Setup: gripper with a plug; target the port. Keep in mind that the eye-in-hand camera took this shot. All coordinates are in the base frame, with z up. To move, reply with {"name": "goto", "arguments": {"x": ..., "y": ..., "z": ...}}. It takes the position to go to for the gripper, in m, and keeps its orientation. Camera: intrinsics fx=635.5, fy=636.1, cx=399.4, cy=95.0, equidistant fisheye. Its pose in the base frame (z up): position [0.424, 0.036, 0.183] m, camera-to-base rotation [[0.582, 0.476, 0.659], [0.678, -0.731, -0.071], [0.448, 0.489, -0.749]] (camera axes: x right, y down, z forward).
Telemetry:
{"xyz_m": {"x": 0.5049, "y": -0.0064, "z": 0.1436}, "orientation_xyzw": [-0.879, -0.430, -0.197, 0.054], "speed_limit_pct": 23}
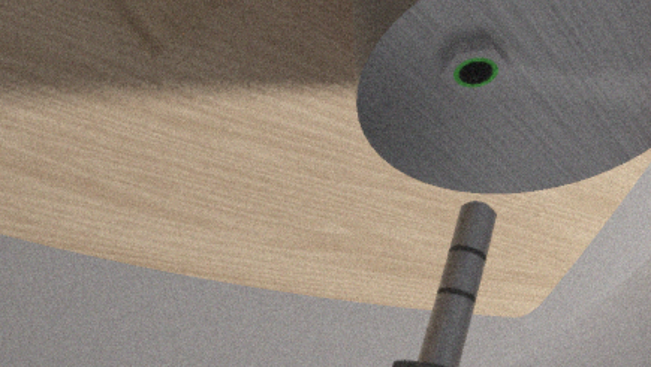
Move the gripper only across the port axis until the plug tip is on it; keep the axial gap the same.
{"name": "goto", "arguments": {"x": 0.5074, "y": -0.0037, "z": 0.1450}}

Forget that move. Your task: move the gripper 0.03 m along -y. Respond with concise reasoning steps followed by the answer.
Now at {"x": 0.5049, "y": -0.0064, "z": 0.1436}
Move by {"x": 0.0000, "y": -0.0300, "z": 0.0000}
x: 0.5049 + 0.0000 = 0.5049
y: -0.0064 - 0.0300 = -0.0364
z: 0.1436 + 0.0000 = 0.1436
So: {"name": "goto", "arguments": {"x": 0.5049, "y": -0.0364, "z": 0.1436}}
